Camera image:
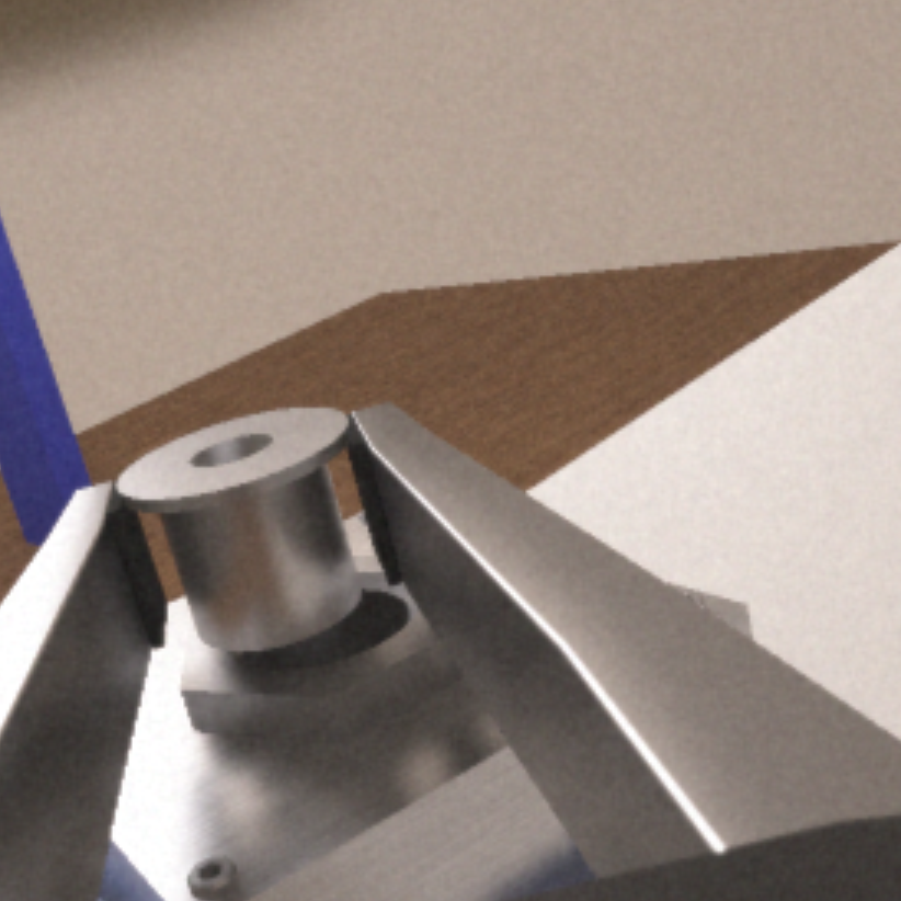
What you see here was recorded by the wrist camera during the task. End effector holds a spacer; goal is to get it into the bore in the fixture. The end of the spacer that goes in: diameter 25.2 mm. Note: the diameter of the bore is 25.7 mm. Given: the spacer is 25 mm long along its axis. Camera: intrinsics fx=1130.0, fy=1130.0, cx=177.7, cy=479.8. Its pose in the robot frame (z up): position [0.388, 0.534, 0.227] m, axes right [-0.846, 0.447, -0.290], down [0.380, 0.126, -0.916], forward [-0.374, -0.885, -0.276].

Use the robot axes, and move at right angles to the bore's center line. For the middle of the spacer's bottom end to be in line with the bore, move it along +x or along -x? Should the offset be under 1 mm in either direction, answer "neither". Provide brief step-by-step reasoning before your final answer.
Move right ≈ 5.6 mm, along [-0.89, 0.45, 0.00]
Move farther from the camera ≈ -0.5 mm, along [-0.45, -0.89, 0.00]
x: 5.6 × -0.89 + -0.5 × -0.45 = -4.8 mm
Answer: -x

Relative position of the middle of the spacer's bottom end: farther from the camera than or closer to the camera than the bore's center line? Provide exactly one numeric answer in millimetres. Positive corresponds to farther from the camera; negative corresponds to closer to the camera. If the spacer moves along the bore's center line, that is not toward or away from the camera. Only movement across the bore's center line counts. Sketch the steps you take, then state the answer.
Bottom at [278, 608], bore at [320, 617]
Gap along the axis ≈ 3.0 mm
Pushed straight in, it lands at [283, 626]
Its miss has a component of 1.3 px farther from the camera
Scale that way ≈ 2.84 px/mm
Offset = 1.3 / 2.84 = 0.5 mm
Answer: 0.5

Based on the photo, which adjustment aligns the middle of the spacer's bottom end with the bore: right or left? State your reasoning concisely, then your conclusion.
Bottom at [278, 608], bore at [320, 617]
Gap along the axis ≈ 3.0 mm
Pushed straight in, it lands at [283, 626]
Its miss has a component of 37.9 px left
Scale that way ≈ 6.75 px/mm
Offset = 37.9 / 6.75 = 5.6 mm
Answer: Right

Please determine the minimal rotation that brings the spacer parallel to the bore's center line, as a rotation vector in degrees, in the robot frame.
[0, 0, 0]

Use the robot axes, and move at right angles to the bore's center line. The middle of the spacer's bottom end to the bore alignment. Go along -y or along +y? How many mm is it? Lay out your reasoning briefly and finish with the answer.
Move right ≈ 5.6 mm, along [-0.89, 0.45, 0.00]
Move farther from the camera ≈ -0.5 mm, along [-0.45, -0.89, 0.00]
y: 5.6 × 0.45 + -0.5 × -0.89 = 3.0 mm
Answer: +y, 3.0 mm

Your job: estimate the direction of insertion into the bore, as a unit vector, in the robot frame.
[0.00, 0.00, -1.00]
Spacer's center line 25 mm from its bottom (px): [231, 453]
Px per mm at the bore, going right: 6.8
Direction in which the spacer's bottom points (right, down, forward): [0.29, 0.92, 0.28]
